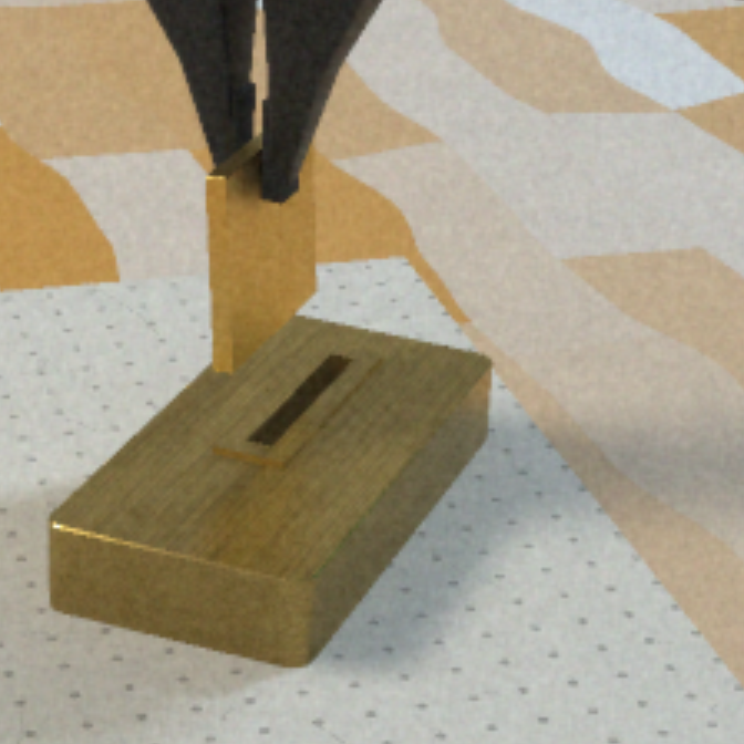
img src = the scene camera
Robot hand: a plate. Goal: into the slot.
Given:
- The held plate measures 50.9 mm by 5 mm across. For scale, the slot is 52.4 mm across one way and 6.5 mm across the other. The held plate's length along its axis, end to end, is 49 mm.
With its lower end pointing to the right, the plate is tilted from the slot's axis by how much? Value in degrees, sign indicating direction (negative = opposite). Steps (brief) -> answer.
Lower end at (266, 330)
30 mm back along its center line: (263, 216)
If it were straight, that would be at (270, 217)
The difference has a component of 6.9 px to the left
At about 4.21 px/mm, that's 6.9 / 4.21 = 1.6 mm
Its upper end leans asin(1.6 / 30) = 3° that way, so its lower end points to the right
Final answer: 3

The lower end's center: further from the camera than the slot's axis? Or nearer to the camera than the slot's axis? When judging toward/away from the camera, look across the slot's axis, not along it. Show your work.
Lower end at (266, 330), slot at (302, 398)
Gap along the axis ≈ 16.2 mm
Pushed straight in, it lands at (265, 389)
Its miss has a component of 7.7 px further from the camera
Scale that way ≈ 1.84 px/mm
Offset = 7.7 / 1.84 = 4.2 mm
Final answer: Further
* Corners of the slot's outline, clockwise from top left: (330, 353), (354, 359), (271, 446), (246, 440)
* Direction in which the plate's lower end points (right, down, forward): [-0.03, 0.90, 0.43]
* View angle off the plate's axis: 66°
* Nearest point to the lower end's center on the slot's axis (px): (304, 339)
